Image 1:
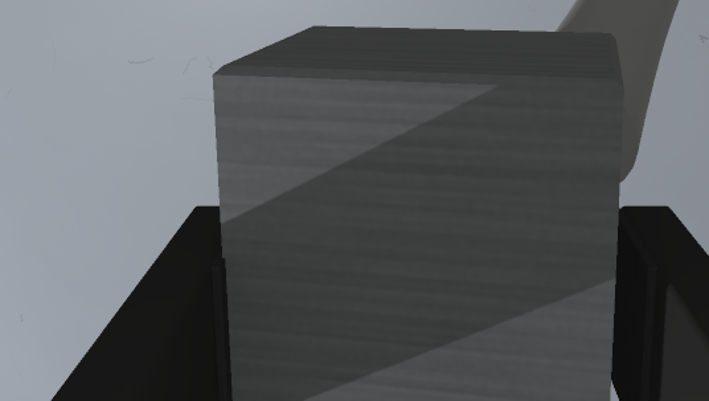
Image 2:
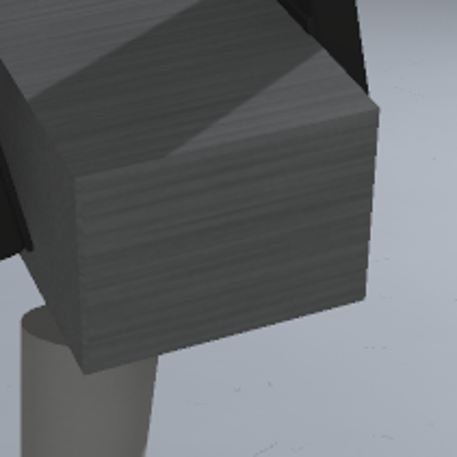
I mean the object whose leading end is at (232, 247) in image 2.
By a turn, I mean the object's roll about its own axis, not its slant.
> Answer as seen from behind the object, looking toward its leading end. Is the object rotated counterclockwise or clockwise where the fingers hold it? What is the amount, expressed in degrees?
Counterclockwise, 11°
